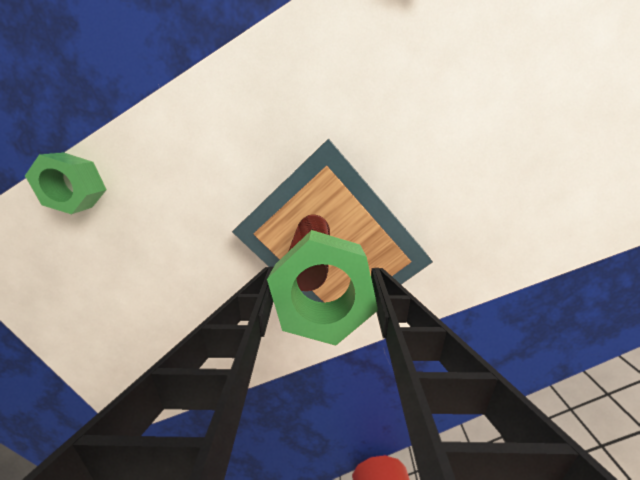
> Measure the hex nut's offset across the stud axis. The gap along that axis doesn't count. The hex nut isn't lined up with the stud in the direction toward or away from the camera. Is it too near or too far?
Too near
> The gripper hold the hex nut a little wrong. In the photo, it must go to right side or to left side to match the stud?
Left side
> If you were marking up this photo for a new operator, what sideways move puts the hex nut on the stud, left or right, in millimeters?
Left, 9.0 mm
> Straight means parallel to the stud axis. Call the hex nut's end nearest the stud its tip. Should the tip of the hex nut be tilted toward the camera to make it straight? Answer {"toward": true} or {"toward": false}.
{"toward": true}
